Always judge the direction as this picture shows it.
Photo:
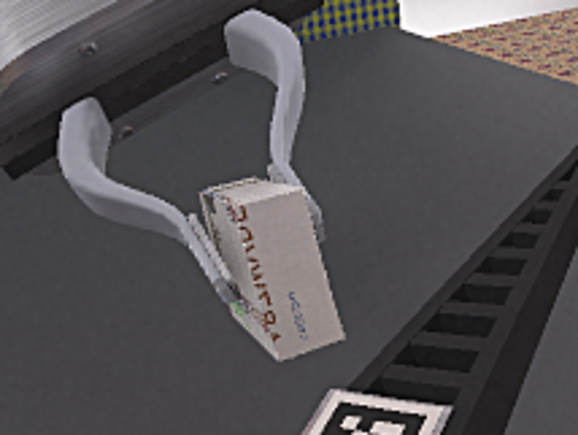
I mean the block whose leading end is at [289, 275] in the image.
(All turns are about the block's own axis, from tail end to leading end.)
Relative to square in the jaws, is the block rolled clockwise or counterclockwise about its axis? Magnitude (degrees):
17.2° clockwise
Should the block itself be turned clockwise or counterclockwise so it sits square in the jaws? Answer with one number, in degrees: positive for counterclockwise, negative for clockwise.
+17.2
